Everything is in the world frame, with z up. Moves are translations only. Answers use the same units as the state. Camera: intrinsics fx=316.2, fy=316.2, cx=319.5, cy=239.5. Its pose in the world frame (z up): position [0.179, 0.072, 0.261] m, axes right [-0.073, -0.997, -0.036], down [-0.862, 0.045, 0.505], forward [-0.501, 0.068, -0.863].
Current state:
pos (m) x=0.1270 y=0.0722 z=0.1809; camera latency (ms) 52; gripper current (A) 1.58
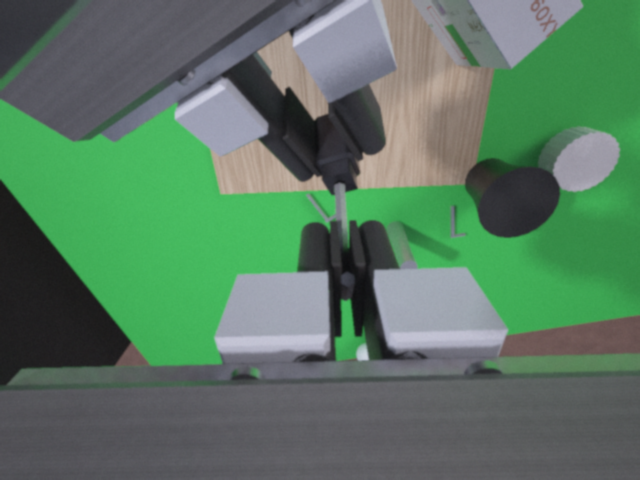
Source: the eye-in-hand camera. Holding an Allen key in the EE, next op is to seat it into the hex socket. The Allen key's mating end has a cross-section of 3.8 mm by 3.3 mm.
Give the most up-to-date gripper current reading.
1.58 A
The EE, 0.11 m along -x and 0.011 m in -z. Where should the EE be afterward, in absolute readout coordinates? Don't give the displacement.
x=0.0170 y=0.0722 z=0.1699
